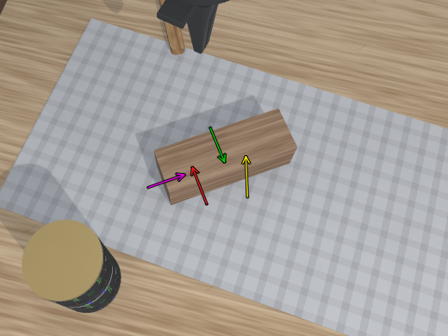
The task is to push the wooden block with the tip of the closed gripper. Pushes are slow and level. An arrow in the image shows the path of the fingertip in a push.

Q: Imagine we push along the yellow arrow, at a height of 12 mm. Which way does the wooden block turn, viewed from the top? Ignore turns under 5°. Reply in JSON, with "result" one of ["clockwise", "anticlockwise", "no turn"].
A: {"result": "anticlockwise"}

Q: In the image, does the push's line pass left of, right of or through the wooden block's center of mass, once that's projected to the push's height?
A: Right of it

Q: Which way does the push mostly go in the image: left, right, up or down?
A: up

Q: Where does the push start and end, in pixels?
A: From [247, 197] to [245, 156]
